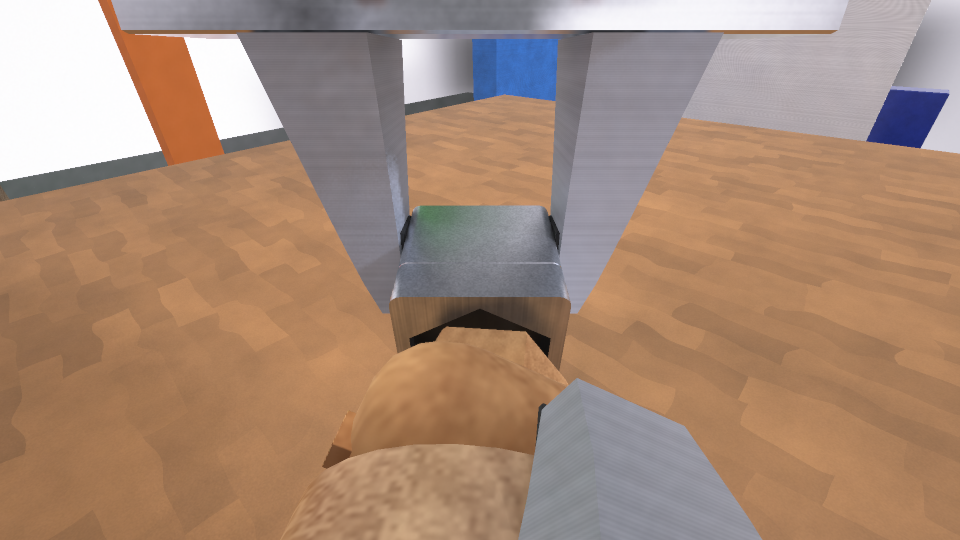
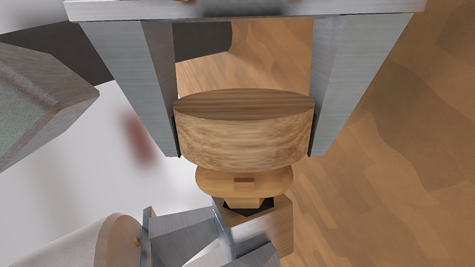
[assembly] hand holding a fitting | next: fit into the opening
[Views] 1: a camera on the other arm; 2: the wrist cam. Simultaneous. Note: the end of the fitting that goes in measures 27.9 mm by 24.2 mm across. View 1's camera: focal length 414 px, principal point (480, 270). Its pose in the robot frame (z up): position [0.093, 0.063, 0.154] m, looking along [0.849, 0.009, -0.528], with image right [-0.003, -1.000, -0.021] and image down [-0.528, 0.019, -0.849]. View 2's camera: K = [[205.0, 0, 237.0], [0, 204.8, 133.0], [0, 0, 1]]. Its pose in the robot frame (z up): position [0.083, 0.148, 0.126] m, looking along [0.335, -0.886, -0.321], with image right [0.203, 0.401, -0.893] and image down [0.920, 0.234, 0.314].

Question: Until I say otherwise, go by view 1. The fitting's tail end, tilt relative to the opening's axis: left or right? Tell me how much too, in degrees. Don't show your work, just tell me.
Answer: left, 10°
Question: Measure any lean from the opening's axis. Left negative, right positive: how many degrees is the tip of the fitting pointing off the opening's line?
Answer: 10°
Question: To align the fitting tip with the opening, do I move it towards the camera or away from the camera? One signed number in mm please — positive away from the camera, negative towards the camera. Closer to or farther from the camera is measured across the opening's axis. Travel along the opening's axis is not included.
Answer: 1.6
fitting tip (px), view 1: (491, 373)
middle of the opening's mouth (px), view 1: (480, 364)
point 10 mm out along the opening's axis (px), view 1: (480, 411)
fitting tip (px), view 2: (244, 191)
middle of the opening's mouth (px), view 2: (249, 197)
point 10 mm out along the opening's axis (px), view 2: (247, 181)
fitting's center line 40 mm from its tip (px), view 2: (243, 121)
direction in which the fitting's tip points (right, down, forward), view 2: [0.02, 0.89, 0.45]
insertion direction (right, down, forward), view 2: [0.10, 0.95, 0.30]
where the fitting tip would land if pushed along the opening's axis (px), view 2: (244, 196)
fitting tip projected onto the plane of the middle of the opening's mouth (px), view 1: (490, 359)
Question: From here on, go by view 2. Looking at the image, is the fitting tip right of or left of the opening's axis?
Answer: left
